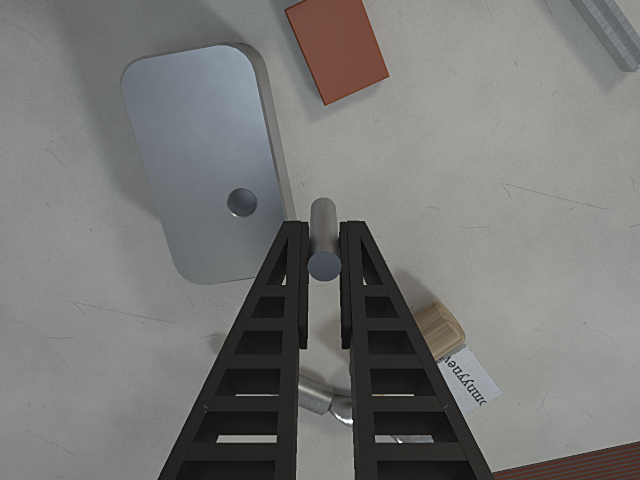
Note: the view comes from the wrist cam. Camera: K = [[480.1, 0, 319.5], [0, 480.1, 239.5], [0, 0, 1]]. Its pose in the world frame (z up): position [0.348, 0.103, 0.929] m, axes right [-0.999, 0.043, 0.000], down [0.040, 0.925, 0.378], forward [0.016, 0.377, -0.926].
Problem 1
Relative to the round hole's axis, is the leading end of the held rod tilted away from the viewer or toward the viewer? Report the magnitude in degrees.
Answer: 0 deg

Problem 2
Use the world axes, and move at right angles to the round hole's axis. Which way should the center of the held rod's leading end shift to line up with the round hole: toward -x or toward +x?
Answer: +x

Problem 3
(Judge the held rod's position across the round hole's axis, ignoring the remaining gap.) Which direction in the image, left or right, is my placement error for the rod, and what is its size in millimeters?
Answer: Right, 25.6 mm

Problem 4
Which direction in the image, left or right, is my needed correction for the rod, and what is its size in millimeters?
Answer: Left, 25.6 mm

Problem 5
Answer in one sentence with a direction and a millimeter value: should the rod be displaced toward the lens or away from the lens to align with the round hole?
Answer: It should be displaced 7.6 mm away from the lens.

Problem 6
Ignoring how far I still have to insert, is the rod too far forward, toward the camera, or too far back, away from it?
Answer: It's too far forward.

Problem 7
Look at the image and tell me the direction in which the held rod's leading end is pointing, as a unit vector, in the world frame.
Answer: [0.00, 0.00, -1.00]

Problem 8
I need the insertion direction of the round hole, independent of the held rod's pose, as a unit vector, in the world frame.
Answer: [0.00, 0.00, -1.00]

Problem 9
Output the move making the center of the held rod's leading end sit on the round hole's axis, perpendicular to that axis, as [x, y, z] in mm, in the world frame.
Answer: [26.7, -0.1, 0.0]

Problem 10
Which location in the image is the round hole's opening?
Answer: (241, 203)

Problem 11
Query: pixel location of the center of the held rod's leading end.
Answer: (323, 209)

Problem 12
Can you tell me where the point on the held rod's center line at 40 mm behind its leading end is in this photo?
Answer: (324, 264)

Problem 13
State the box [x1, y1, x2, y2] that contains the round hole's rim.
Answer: [227, 189, 256, 216]

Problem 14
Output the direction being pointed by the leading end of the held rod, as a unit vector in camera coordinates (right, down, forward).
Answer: [0.00, -0.38, 0.93]

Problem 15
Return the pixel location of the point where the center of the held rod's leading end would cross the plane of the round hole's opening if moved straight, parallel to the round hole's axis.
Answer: (323, 200)

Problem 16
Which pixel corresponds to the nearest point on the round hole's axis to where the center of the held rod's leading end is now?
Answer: (237, 212)

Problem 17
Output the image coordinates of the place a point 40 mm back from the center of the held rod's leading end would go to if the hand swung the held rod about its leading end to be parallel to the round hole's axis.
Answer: (324, 264)

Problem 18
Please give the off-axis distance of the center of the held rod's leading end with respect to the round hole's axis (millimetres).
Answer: 26.7 mm

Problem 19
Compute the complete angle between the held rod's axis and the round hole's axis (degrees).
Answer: 0 deg
